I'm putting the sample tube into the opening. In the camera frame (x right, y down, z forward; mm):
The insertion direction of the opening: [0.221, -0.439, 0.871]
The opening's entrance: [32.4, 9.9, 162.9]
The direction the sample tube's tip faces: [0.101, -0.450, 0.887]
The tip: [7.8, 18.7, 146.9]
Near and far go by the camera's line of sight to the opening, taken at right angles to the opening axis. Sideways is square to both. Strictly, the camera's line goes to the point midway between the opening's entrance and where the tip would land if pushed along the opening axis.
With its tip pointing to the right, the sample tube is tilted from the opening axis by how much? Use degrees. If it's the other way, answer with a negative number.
-7
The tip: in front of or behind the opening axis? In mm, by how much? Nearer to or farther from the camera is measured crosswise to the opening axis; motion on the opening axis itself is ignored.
Behind, 3 mm
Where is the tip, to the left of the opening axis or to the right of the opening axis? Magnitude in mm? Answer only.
Left, 20 mm
